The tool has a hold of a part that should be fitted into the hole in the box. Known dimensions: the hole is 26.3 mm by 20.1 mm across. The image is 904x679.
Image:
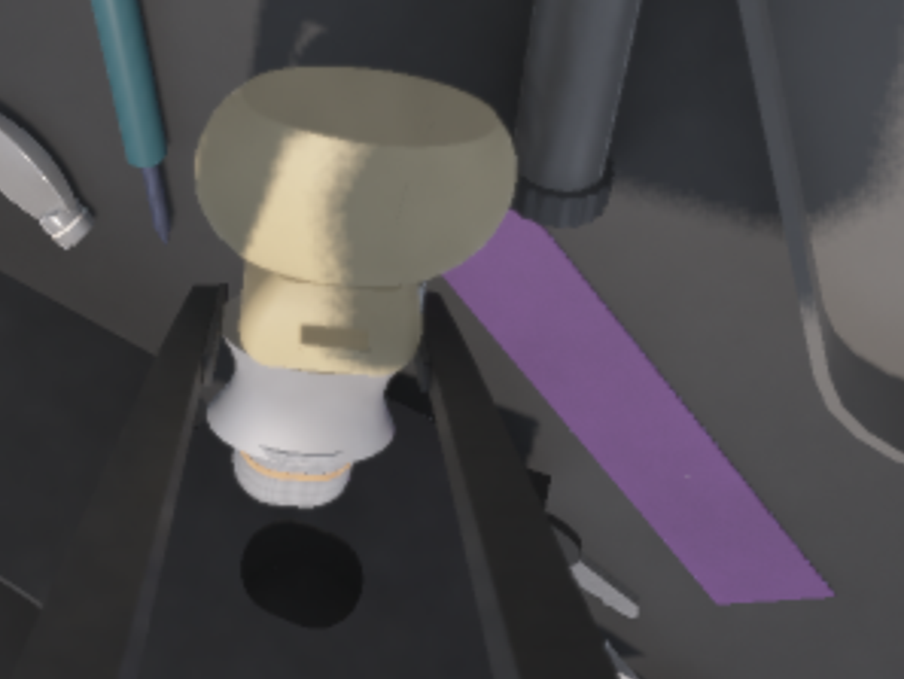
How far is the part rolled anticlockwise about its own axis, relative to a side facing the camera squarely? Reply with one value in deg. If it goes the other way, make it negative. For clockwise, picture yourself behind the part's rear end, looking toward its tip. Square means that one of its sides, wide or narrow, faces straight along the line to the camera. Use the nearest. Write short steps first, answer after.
Across its tip, its midline runs from (236, 459) to (345, 468)
Square to the camera, that would run from (238, 450) to (344, 477)
So it's rolled about 10° anticlockwise
Answer: 10
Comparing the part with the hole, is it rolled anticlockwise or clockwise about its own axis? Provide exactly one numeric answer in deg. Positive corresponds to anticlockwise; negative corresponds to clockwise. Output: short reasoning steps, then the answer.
Across its tip, its midline runs from (236, 459) to (345, 468)
Matched to the hole, that would run from (241, 441) to (342, 487)
So it's rolled about 20° anticlockwise
Answer: 20
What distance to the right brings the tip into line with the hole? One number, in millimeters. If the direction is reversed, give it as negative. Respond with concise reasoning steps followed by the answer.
Tip at (291, 463), hole at (301, 571)
Gap along the axis ≈ 23.3 mm
Pushed straight in, it lands at (289, 526)
Its miss has a component of 14.2 px to the left
Scale that way ≈ 4.68 px/mm
Offset = 14.2 / 4.68 = 3.0 mm
Answer: 3.0
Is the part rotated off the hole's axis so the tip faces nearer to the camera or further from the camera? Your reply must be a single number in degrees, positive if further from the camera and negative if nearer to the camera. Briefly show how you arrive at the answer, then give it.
If it were straight, the part would be seen about 32° from end-on
It's seen about 29° from end-on
Its rear end leans 32 - 29 = 3° nearer to the camera, so its tip points further from the camera
Answer: 3
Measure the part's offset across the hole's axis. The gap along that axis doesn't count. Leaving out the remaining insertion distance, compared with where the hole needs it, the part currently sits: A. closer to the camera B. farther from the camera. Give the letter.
B
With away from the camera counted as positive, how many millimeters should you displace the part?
-9.4 mm
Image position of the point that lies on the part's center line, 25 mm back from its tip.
(306, 394)
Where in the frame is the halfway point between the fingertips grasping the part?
(315, 297)
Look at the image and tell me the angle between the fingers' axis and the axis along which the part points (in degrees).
61
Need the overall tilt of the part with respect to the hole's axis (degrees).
7
